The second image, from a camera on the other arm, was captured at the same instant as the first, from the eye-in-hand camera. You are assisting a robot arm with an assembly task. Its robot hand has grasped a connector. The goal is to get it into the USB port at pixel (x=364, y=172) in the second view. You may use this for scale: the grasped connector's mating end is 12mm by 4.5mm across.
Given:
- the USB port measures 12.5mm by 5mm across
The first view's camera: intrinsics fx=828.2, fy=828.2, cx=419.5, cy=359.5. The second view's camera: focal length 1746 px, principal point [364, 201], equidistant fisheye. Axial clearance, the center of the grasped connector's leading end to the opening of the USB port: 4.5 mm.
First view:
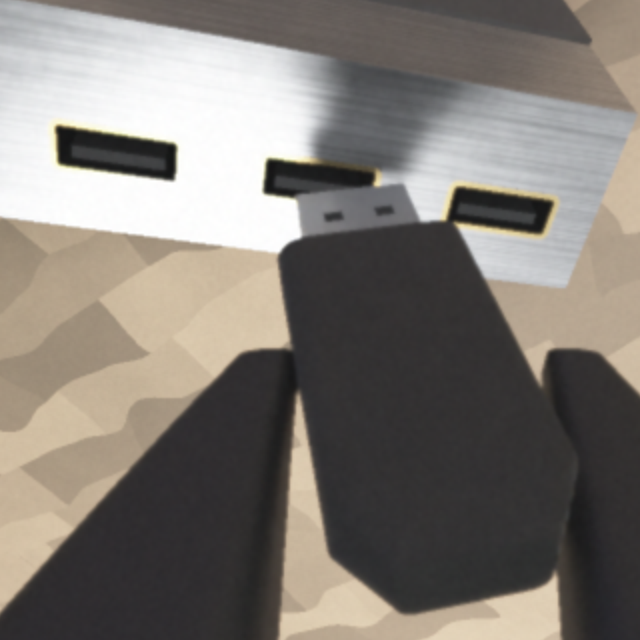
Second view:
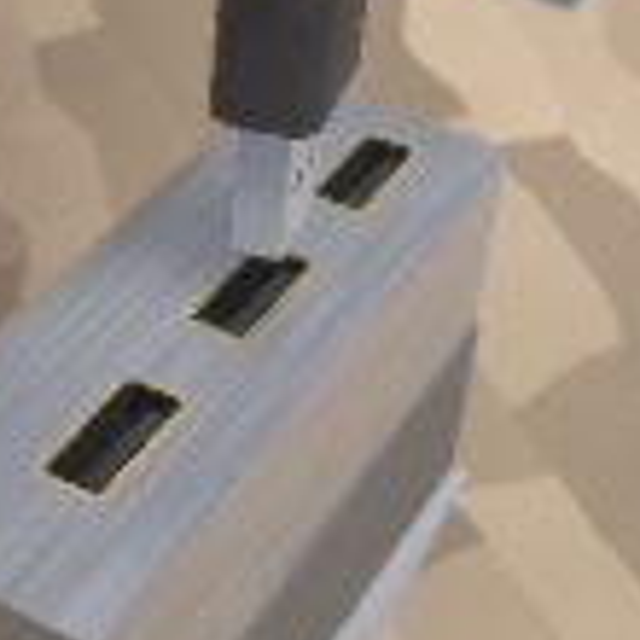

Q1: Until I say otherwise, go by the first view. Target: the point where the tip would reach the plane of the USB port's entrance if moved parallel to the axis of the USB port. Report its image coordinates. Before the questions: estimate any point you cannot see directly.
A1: [349, 185]

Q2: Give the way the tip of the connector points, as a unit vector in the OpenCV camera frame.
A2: [-0.23, -0.62, 0.75]

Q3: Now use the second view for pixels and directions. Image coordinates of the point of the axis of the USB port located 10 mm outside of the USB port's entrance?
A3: [376, 79]

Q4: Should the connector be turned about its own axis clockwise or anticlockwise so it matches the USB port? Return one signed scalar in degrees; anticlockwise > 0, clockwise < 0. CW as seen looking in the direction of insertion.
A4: -13.1

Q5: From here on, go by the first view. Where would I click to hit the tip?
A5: [351, 206]

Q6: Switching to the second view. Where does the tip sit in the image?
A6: [272, 224]

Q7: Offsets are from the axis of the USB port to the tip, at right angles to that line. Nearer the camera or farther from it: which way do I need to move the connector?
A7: Farther from it.

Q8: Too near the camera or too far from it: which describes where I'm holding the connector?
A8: Too near the camera.

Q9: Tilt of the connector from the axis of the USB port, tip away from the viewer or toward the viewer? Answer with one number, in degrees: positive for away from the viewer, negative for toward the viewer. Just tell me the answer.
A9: -7.0

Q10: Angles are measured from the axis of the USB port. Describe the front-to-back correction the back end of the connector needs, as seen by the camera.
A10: Leaning toward the camera

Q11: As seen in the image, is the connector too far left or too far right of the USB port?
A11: Too far left

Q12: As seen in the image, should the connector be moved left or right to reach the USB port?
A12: Right

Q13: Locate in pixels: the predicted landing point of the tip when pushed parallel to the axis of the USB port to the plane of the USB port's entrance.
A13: [268, 267]

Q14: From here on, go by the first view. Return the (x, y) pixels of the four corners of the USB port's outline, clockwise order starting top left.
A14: [454, 184], [555, 200], [542, 235], [444, 221]

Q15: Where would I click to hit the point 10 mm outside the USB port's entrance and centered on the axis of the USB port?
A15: [516, 258]

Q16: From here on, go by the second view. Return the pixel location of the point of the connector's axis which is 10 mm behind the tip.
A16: [283, 114]

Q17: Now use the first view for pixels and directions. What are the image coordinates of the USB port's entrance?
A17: [500, 210]

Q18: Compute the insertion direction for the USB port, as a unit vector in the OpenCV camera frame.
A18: [-0.11, -0.66, 0.75]
